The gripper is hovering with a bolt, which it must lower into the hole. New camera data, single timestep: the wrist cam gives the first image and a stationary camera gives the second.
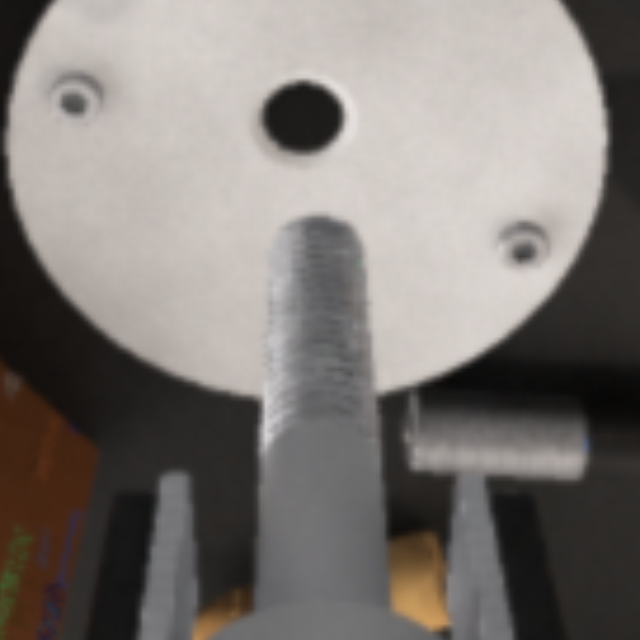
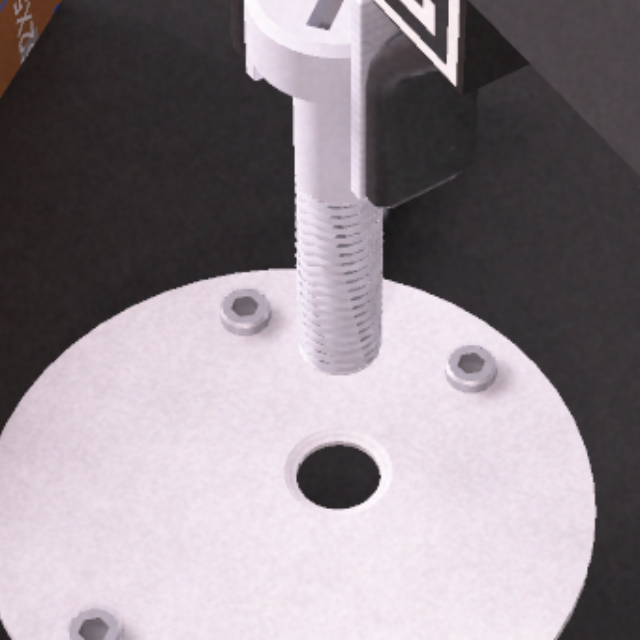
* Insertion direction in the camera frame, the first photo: [0.00, -0.46, 0.89]
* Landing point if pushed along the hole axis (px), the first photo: (315, 126)
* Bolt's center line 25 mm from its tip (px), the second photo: (339, 203)
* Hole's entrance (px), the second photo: (338, 471)
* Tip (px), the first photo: (317, 251)
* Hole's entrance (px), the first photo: (303, 121)

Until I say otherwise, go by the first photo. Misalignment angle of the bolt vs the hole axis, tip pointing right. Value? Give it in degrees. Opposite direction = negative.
0
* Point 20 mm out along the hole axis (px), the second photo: (337, 372)
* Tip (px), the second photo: (340, 345)
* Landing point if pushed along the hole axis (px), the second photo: (340, 482)
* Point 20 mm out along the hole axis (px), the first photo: (302, 208)

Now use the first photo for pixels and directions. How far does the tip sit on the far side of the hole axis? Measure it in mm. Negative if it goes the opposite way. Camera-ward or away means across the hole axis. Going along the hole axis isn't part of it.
0.7

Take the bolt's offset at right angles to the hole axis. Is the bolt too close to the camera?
No.
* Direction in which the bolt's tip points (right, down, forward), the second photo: [-0.06, 0.67, 0.74]
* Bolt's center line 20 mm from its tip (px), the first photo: (319, 381)
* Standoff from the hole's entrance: 27.3 mm

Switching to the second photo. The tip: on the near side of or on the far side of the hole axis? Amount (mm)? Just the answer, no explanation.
1.7 mm to the near side

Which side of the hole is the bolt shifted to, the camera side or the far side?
The camera side, 1.7 mm.
